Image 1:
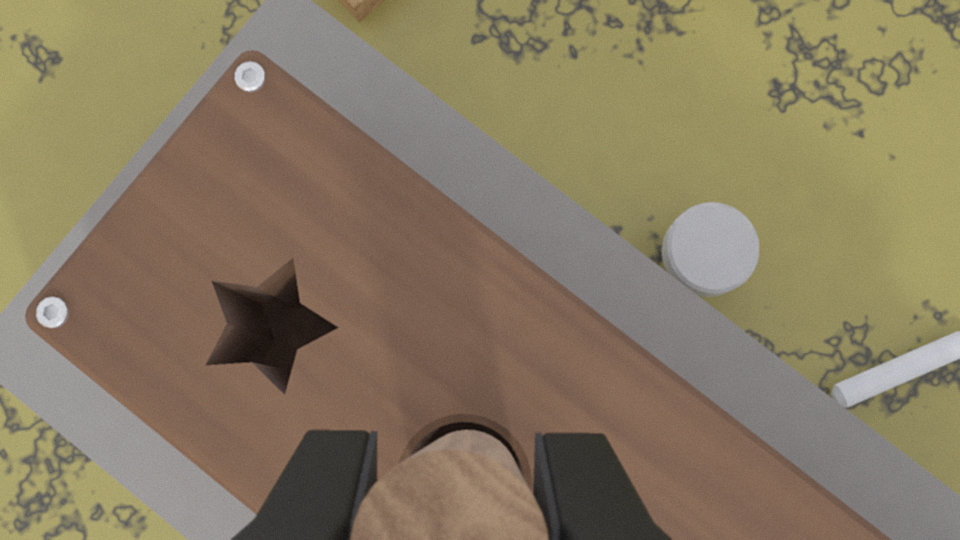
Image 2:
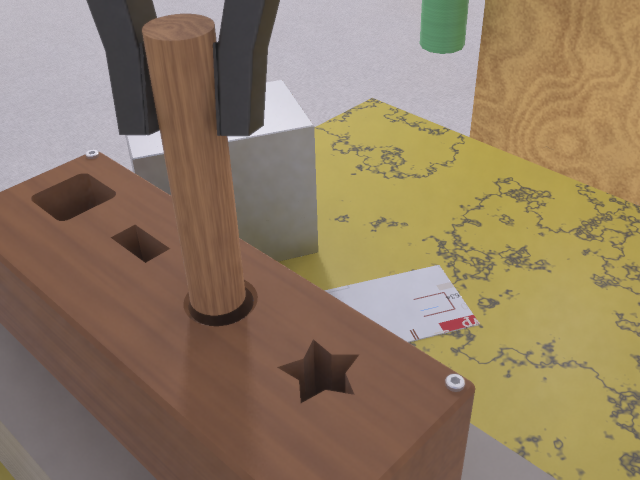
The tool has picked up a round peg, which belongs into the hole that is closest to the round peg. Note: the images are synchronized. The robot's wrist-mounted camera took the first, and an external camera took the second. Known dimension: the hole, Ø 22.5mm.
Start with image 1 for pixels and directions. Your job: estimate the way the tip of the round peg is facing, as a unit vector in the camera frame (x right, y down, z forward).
[0.01, 0.13, 0.99]
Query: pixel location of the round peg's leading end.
(467, 482)
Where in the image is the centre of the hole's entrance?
(463, 482)
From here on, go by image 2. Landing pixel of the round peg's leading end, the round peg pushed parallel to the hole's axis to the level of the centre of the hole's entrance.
(218, 300)
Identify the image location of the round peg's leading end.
(217, 296)
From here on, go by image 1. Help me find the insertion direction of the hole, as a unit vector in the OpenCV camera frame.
[0.01, 0.13, 0.99]
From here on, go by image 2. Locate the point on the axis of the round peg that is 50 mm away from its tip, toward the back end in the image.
(199, 172)
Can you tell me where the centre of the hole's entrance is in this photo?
(220, 300)
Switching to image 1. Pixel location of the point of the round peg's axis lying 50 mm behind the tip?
(460, 506)
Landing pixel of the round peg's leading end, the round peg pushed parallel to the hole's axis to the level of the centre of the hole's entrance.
(467, 481)
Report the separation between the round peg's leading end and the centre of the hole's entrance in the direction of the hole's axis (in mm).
2.0 mm
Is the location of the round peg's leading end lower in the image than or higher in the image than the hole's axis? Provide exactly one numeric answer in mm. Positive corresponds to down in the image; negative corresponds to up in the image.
-0.2
